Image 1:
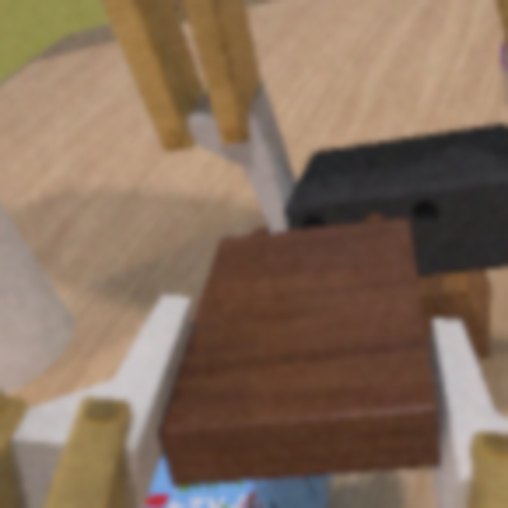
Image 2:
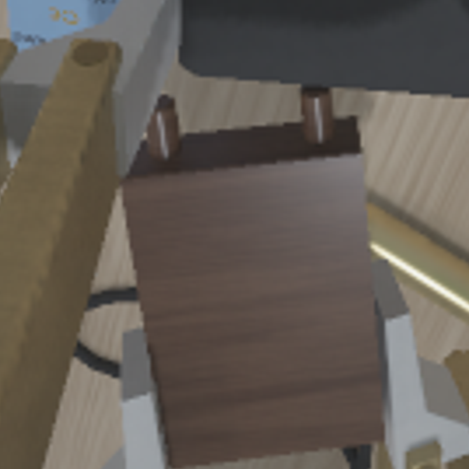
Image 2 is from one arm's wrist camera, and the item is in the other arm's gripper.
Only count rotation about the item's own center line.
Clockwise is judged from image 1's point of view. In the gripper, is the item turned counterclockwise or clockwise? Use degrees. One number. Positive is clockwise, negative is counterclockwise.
-12
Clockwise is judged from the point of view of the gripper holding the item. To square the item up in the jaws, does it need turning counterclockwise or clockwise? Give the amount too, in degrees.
12° clockwise
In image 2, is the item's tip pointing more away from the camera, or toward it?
toward
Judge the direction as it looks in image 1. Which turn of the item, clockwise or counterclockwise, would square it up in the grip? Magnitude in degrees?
12° clockwise
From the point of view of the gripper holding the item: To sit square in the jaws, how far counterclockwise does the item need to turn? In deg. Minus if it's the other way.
-12
